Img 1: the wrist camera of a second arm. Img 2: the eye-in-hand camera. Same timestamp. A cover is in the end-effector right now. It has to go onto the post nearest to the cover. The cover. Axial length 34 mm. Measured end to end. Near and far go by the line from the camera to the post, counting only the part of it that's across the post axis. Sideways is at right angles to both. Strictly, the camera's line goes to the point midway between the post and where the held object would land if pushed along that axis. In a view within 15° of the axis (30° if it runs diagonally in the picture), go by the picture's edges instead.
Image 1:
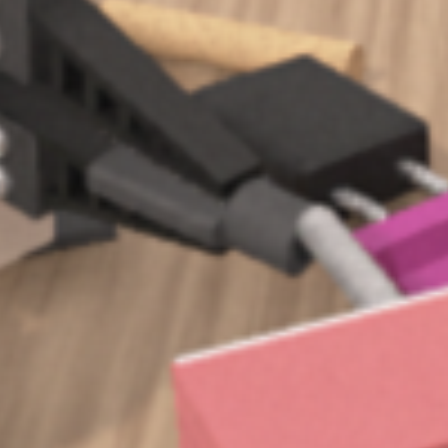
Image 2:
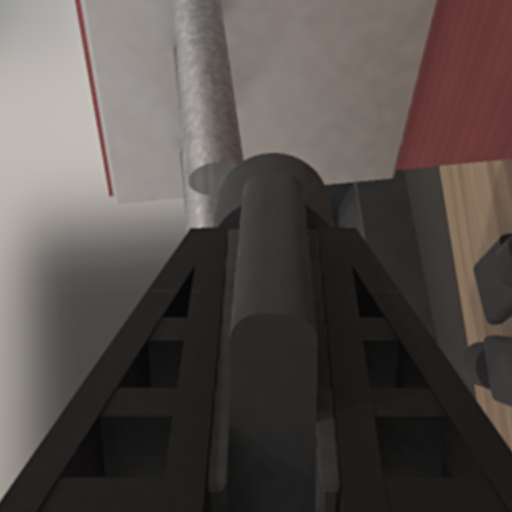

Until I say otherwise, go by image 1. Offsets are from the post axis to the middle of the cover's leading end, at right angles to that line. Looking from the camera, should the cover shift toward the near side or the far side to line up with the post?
Near side
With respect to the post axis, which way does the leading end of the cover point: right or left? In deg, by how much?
24 deg right
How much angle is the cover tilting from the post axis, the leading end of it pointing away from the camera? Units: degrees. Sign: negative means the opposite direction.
26
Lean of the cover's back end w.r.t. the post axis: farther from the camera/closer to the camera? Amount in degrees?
26 deg closer
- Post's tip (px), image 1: (316, 224)
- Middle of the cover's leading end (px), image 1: (308, 243)
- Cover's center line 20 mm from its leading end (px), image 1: (197, 192)
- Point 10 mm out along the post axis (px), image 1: (290, 193)
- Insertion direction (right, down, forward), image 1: [0.51, 0.51, -0.69]
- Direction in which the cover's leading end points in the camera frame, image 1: [0.89, 0.40, -0.24]
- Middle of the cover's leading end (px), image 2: (273, 204)
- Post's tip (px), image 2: (217, 179)
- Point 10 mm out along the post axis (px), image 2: (227, 266)
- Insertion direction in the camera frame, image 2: [-0.14, -0.73, 0.67]
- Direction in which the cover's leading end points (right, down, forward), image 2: [0.00, -0.23, 0.97]
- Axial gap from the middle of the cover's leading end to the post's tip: 3.6 mm
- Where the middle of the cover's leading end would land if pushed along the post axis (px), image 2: (268, 174)
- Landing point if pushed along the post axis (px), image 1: (317, 255)
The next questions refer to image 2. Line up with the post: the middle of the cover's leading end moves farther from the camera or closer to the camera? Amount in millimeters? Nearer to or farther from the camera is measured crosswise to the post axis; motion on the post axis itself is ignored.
0.5 mm closer
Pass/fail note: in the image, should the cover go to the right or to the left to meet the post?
To the left
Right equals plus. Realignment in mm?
-5.3 mm
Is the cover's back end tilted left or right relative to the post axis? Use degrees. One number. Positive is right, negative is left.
-5
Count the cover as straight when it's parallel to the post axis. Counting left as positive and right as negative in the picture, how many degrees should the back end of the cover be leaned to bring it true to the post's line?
-5°
